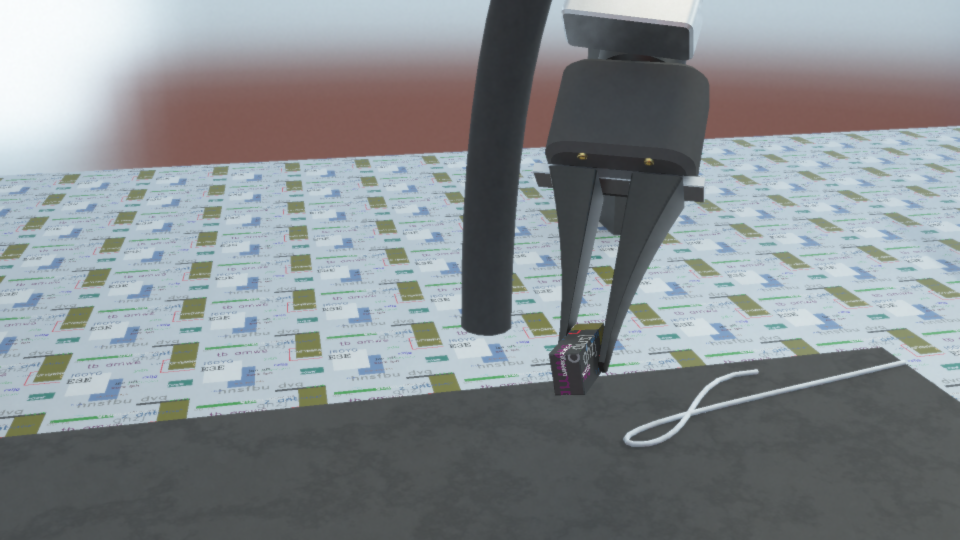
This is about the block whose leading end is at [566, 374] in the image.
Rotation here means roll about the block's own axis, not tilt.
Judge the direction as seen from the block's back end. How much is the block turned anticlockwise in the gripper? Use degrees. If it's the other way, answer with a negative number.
-12
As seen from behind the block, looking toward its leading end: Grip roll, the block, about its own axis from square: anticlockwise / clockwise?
clockwise
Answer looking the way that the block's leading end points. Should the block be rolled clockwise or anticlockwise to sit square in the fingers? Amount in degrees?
12 deg anticlockwise
